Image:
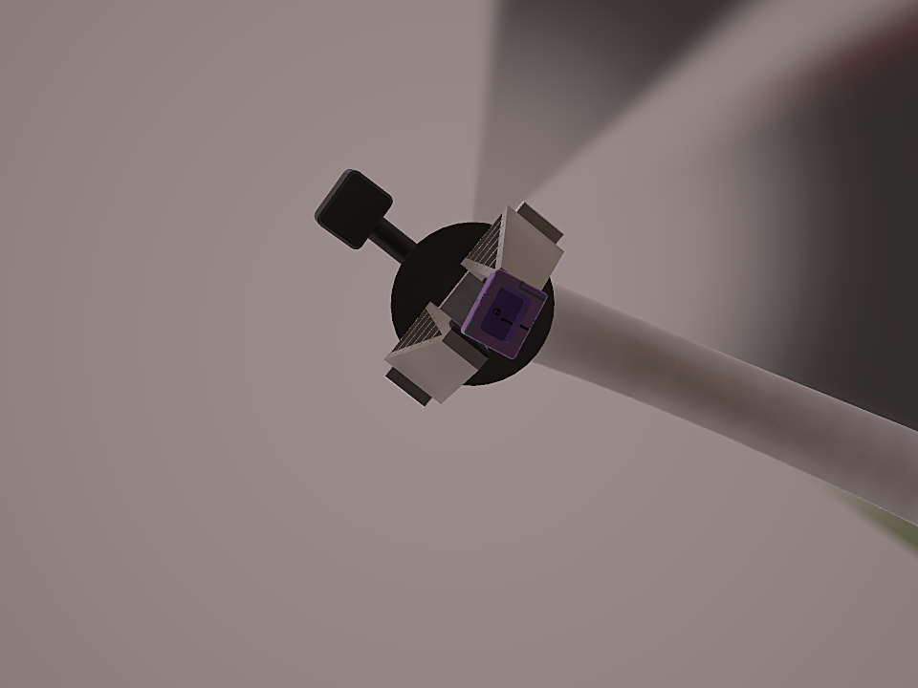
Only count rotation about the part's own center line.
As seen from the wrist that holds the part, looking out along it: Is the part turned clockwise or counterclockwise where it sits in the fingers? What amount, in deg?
11° clockwise

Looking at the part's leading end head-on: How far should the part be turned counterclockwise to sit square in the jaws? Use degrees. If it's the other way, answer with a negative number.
-11

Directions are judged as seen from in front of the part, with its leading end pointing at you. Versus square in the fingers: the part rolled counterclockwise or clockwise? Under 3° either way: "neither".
counterclockwise
